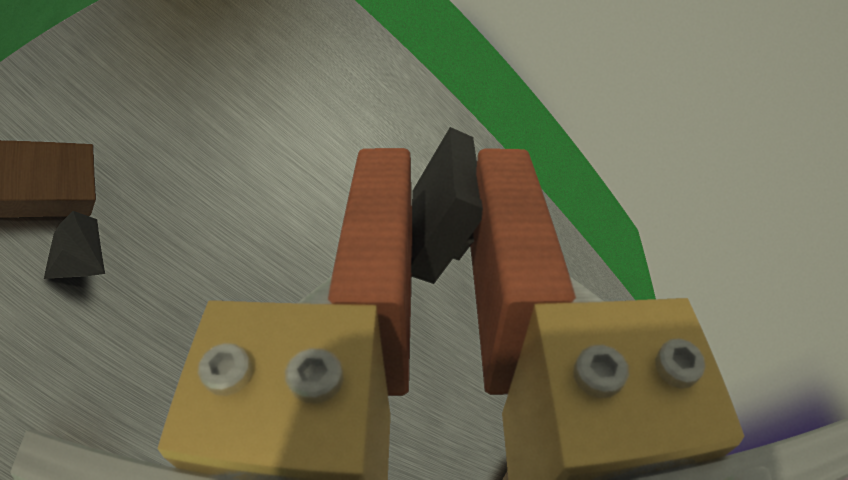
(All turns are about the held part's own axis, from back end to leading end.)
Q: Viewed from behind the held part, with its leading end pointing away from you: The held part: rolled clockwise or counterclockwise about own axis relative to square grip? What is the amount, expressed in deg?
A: Clockwise, 26°
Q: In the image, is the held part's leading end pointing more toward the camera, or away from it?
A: Away
